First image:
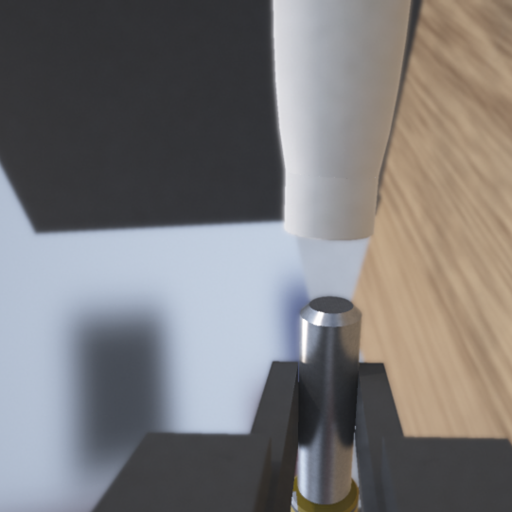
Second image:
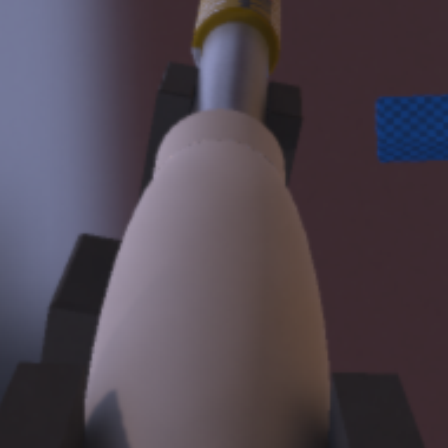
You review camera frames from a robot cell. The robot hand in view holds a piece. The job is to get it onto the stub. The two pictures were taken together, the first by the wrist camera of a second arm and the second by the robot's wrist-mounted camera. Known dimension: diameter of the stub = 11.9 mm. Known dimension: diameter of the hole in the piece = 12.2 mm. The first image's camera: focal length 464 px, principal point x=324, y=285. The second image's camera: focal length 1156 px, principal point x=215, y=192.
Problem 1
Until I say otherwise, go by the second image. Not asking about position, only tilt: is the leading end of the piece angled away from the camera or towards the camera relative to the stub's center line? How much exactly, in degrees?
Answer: away, 3 degrees
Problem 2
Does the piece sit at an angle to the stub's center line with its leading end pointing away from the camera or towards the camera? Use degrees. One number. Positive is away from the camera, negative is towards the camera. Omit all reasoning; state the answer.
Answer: +3
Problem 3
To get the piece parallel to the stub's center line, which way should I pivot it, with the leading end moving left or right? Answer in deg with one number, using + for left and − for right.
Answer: -1
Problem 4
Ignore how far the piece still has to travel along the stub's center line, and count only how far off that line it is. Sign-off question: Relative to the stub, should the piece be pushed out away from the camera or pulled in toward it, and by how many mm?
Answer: Out away from the camera, 5.6 mm
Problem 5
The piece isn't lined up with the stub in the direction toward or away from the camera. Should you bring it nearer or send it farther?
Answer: Farther
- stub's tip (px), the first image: x=331, y=304
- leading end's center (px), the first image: x=329, y=231
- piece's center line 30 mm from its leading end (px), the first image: x=338, y=57
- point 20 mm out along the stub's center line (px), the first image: x=335, y=198
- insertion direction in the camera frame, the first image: [-0.03, 0.93, 0.36]
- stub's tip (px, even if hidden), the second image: x=223, y=162
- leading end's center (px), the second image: x=220, y=168
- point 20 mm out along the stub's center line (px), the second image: x=216, y=232
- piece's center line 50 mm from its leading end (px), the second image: x=209, y=383
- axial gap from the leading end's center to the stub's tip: 12.7 mm
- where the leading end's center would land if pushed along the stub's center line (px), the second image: x=224, y=127
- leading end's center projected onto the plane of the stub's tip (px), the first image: x=326, y=293
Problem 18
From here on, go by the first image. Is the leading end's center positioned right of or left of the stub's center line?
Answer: left
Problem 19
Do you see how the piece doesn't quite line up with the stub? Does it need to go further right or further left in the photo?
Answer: It needs to go further right.
